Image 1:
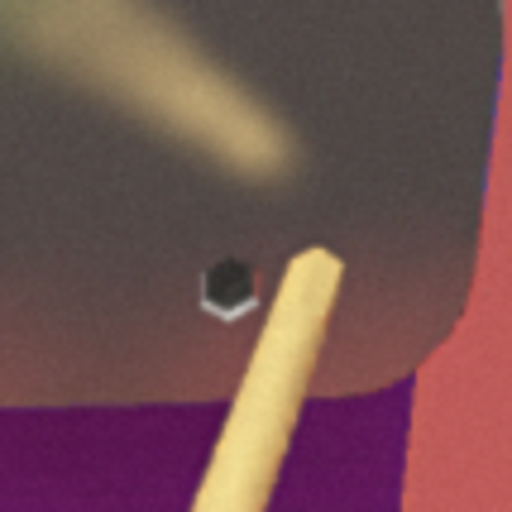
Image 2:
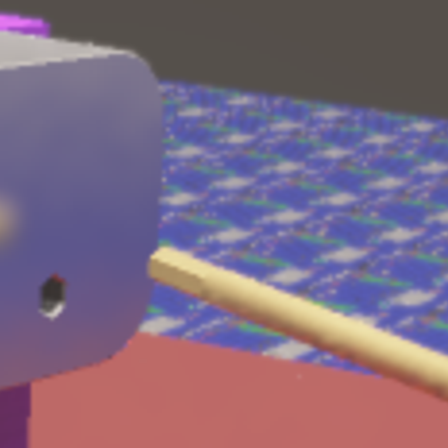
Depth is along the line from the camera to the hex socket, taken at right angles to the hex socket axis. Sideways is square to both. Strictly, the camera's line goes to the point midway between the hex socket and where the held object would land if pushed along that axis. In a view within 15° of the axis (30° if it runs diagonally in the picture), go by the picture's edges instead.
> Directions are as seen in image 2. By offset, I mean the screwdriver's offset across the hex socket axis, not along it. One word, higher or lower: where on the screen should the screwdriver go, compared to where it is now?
lower
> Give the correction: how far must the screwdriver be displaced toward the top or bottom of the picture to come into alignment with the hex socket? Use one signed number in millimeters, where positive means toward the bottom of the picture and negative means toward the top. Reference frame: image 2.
+6.1 mm
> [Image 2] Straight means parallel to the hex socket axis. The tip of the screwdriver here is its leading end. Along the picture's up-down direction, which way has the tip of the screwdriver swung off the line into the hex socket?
Upward
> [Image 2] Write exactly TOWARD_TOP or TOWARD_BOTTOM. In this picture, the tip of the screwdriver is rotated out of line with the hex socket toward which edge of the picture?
TOWARD_TOP
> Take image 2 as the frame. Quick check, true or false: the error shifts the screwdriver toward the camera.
False
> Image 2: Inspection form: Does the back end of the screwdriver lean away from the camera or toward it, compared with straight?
The back end leans 15° toward the camera.
